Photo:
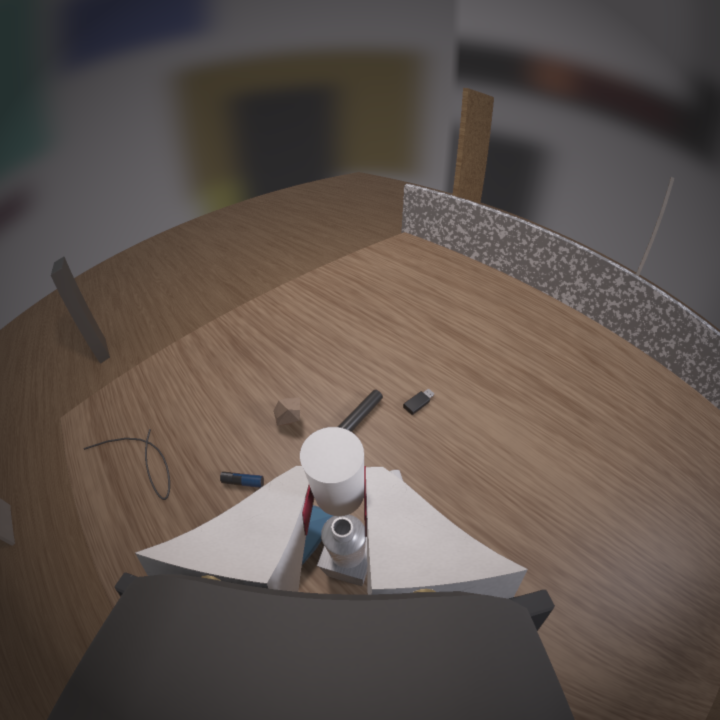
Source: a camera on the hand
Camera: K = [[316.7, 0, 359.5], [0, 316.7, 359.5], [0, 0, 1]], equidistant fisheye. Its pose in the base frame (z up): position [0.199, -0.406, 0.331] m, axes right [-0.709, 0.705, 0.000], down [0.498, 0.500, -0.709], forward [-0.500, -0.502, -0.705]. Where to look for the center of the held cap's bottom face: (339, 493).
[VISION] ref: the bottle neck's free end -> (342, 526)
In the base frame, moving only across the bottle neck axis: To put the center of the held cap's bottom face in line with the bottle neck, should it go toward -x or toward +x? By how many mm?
-x, 2 mm

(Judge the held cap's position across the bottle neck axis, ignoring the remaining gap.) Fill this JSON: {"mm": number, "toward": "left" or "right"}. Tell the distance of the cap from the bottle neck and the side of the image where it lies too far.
{"mm": 3, "toward": "right"}

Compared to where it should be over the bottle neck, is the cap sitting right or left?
right

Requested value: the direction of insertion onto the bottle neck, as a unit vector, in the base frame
[0.00, 0.00, -1.00]

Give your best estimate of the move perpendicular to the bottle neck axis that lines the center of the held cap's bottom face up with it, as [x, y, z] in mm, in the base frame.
[-2.5, -6.1, 0.0]

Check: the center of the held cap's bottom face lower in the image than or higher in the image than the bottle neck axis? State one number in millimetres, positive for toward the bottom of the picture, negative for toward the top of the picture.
6

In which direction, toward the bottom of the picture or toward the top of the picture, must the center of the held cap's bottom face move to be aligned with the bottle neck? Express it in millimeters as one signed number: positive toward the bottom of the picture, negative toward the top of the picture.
-6

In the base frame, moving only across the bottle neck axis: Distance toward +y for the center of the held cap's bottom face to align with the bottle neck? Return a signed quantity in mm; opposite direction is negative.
-6

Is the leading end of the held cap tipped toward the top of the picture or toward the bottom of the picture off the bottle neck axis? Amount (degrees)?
0°

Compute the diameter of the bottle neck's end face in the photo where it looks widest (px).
22 px

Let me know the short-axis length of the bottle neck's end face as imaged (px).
20 px

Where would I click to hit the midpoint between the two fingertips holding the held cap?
(339, 476)

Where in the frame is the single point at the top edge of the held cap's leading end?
(340, 471)

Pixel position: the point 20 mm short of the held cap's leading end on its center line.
(334, 469)

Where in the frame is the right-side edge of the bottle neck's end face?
(353, 527)

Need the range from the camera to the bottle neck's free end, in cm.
18.2 cm

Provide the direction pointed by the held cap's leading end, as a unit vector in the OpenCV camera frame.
[0.01, 0.71, 0.71]

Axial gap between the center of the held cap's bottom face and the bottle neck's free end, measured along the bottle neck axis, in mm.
69 mm
